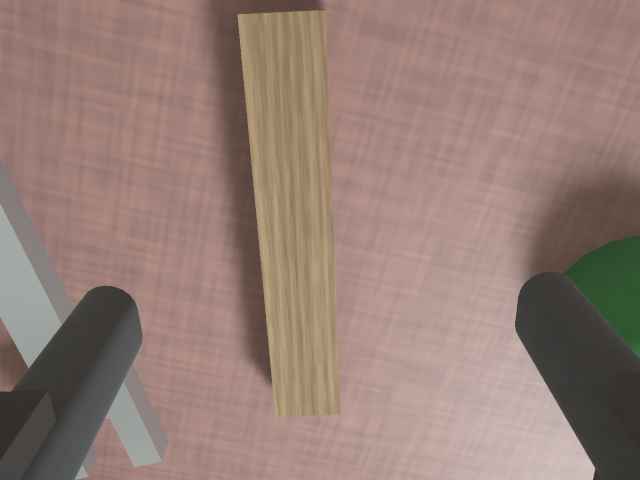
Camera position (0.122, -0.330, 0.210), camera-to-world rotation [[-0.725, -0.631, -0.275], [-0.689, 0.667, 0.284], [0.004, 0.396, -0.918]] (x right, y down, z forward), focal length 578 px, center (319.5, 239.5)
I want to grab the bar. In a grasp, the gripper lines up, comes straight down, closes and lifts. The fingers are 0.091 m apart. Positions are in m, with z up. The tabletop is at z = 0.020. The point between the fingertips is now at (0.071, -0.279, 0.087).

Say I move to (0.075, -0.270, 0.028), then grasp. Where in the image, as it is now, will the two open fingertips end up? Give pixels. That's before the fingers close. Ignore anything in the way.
(164, 237) and (431, 228)

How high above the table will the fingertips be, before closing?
0.008 m

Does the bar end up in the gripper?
Yes.

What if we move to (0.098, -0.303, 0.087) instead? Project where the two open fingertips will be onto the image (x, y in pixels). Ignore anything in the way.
(107, 176) and (521, 163)

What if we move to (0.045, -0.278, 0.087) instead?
(219, 381) and (573, 371)

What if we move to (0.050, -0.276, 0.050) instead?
(220, 303) and (510, 294)
